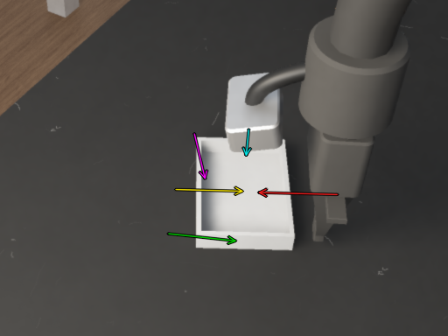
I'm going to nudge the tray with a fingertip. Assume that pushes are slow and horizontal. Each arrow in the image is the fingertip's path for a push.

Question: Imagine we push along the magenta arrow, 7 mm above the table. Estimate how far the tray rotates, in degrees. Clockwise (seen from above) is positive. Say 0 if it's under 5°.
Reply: -21
